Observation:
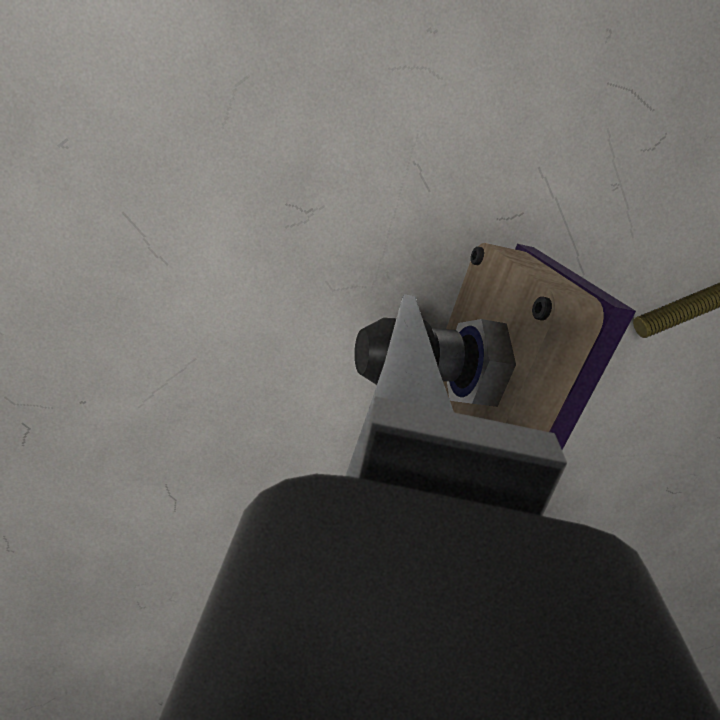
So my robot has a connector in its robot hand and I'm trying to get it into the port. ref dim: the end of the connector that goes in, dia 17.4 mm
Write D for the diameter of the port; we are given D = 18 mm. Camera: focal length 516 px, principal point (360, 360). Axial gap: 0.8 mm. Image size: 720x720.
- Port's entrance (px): (464, 361)
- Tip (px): (458, 355)
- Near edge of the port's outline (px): (478, 363)
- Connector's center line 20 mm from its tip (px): (403, 353)
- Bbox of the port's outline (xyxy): [452, 334, 478, 388]
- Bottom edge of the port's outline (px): (460, 388)
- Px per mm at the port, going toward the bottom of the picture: 3.0
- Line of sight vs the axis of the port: 62°
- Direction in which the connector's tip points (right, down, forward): [0.95, 0.04, 0.31]
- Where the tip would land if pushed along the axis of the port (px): (460, 356)
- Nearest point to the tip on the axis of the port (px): (462, 361)
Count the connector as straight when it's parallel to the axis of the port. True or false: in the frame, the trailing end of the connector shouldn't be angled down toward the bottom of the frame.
True
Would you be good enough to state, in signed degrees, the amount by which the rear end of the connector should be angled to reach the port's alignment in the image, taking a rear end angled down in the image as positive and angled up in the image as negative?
-5°
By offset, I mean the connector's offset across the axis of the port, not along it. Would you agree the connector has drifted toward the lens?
No
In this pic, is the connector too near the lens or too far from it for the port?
Too far
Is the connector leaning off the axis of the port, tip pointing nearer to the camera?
No
